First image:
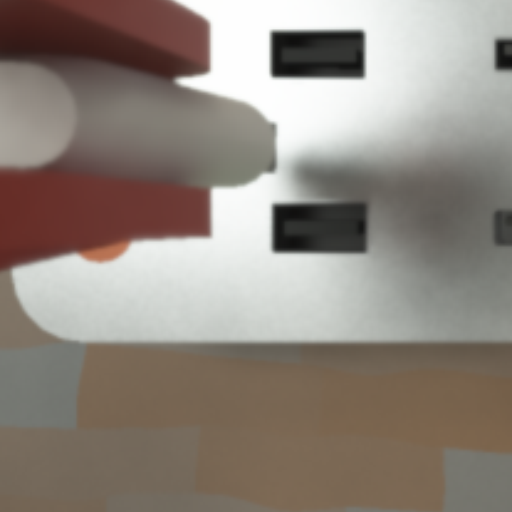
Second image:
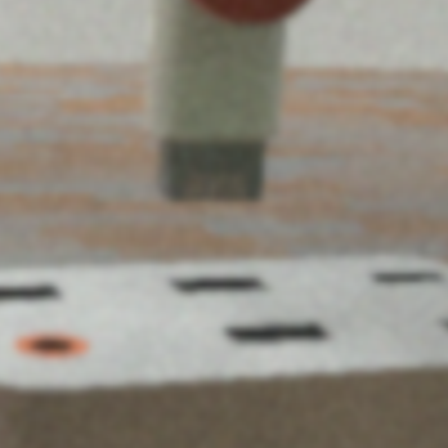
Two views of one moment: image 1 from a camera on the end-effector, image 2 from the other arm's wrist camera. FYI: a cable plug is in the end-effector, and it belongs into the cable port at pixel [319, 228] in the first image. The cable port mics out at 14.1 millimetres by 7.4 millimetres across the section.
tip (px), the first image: [225, 145]
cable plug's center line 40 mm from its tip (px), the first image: [55, 122]
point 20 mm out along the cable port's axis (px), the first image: [274, 233]
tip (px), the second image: [209, 196]
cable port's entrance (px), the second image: [278, 333]
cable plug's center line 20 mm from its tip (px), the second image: [216, 55]
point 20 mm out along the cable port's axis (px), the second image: [287, 192]
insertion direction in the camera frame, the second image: [-0.04, 0.94, 0.34]
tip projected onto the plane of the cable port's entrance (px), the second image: [203, 313]
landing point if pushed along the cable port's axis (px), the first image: [269, 151]

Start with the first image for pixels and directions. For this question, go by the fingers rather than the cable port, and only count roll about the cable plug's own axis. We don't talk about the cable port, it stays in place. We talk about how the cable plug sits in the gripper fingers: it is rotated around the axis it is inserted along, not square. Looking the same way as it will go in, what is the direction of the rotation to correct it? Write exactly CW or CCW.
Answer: CCW

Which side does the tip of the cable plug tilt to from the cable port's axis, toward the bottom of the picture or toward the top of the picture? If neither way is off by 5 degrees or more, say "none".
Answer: none

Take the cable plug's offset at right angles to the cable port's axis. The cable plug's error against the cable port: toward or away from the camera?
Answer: Away

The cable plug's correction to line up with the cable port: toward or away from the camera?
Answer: Toward

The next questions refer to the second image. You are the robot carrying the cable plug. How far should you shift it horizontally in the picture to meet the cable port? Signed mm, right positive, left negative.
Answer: +11 mm

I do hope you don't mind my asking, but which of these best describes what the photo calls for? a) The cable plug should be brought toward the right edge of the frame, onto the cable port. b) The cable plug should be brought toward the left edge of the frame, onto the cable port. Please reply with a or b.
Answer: a
